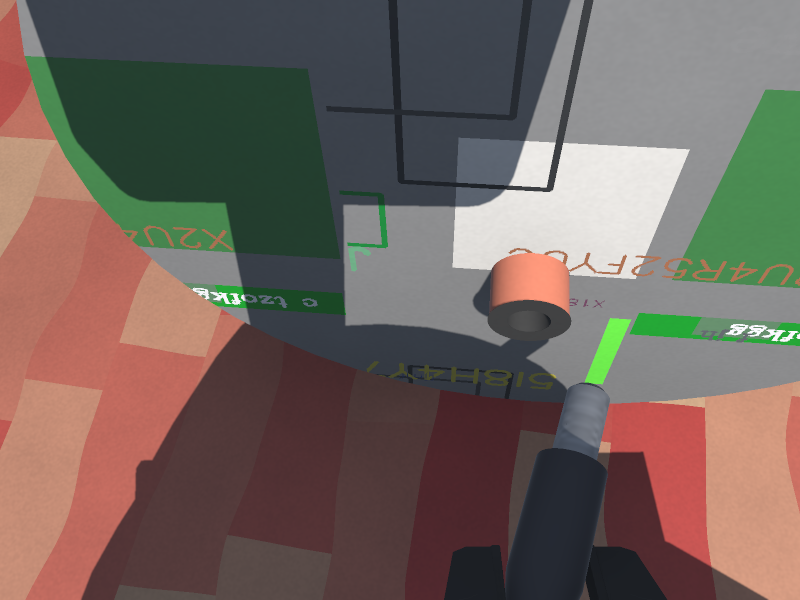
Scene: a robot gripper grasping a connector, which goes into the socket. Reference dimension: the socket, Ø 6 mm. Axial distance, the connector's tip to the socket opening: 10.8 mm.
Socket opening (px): (529, 321)
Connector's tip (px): (589, 390)
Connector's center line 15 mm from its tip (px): (564, 496)
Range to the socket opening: 11.3 cm
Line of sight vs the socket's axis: 61 degrees
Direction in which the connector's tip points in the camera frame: [0.33, -0.78, 0.53]
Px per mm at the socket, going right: 7.3
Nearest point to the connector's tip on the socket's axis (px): (527, 392)
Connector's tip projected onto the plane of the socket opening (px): (587, 318)

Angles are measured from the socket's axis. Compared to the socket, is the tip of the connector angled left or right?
Right.

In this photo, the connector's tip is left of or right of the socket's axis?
Right

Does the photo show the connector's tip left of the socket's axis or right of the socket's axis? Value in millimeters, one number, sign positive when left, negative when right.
-7.9

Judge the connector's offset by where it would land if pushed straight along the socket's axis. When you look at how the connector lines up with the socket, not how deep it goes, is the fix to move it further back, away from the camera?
Yes

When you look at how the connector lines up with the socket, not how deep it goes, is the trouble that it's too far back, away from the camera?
No

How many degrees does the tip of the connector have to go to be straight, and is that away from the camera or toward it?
6°, toward the camera

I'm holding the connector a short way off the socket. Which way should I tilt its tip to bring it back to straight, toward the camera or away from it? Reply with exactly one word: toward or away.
toward
